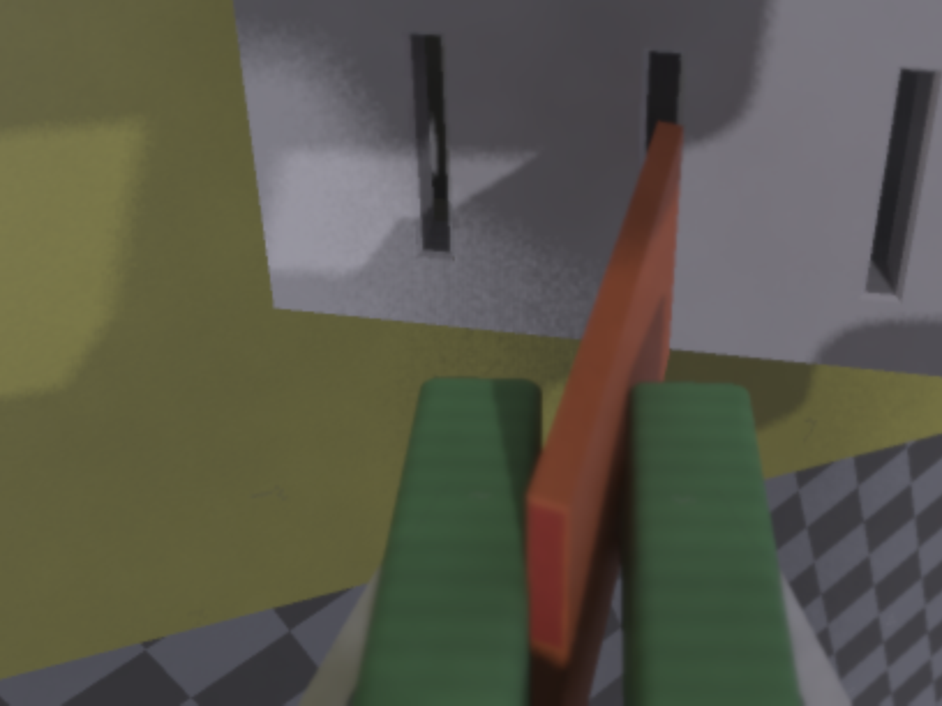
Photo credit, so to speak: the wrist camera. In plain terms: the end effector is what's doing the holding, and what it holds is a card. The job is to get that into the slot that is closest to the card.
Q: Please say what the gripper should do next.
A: Swing the card's rear end 9 degrees right, pivoting on its leading end. Move the card 1 mm left and 1 mm toward the camera. Then slide it straight in.
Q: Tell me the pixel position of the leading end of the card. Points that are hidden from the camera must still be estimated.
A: (664, 242)
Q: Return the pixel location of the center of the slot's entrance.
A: (658, 170)
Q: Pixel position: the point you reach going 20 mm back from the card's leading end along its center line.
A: (604, 457)
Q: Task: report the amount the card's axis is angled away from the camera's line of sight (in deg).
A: 42 degrees
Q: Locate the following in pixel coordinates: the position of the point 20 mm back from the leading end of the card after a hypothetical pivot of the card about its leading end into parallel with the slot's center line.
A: (654, 470)
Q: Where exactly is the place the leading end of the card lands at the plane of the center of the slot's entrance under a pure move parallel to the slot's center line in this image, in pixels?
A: (666, 182)
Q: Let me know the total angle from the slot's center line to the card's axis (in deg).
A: 9 degrees
